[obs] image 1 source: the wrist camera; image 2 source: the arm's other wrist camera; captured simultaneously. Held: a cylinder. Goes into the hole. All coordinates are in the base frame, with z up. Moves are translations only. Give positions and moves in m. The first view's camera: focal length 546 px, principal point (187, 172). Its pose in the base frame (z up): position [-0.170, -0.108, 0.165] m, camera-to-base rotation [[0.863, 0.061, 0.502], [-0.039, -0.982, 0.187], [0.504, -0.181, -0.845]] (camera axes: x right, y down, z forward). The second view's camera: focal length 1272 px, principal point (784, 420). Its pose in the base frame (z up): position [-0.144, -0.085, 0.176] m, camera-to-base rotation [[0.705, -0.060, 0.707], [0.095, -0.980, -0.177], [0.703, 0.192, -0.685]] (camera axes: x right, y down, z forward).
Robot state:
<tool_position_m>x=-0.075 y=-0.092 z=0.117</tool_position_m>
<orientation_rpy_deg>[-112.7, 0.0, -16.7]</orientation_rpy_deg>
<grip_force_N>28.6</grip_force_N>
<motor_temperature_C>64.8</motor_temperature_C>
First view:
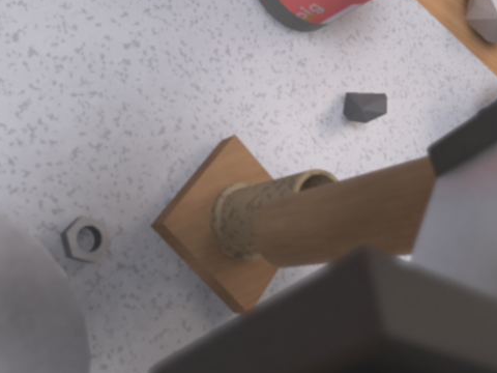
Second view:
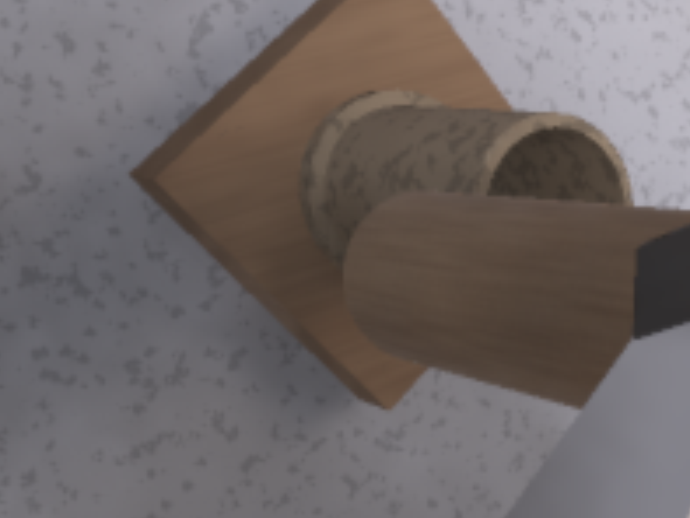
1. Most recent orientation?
[-112.7, 0.0, -16.7]
